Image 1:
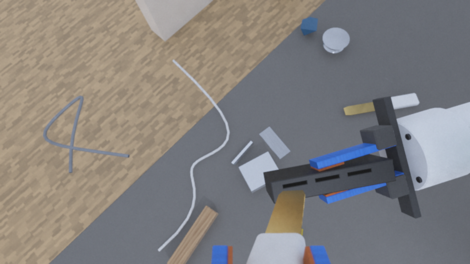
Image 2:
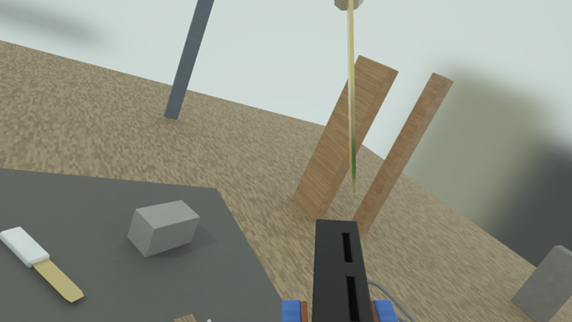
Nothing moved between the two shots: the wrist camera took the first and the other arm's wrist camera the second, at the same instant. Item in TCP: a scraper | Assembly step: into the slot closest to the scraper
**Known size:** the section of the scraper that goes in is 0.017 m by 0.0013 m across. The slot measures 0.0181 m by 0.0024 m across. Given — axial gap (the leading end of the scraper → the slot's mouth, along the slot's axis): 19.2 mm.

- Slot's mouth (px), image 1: [295, 184]
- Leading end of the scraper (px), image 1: [292, 190]
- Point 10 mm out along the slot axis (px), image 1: [298, 187]
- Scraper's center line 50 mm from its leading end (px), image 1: [284, 225]
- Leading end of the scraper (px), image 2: [352, 190]
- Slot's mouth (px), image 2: [347, 245]
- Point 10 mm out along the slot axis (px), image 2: [349, 221]
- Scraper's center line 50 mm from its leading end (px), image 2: [350, 47]
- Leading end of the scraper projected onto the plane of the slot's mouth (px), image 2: [349, 235]
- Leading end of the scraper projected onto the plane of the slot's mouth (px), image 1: [286, 184]
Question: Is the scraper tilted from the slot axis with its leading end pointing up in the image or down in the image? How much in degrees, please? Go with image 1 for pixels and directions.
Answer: Up, 7 degrees
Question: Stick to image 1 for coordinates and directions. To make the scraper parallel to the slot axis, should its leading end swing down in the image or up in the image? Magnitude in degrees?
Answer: Down, 7 degrees
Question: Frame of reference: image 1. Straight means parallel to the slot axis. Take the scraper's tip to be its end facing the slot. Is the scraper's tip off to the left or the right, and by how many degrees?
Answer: The right, 18°
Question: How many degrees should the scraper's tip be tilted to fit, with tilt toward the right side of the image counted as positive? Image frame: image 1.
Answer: -18°
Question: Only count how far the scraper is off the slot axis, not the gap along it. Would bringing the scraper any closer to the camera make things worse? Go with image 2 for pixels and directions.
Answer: No
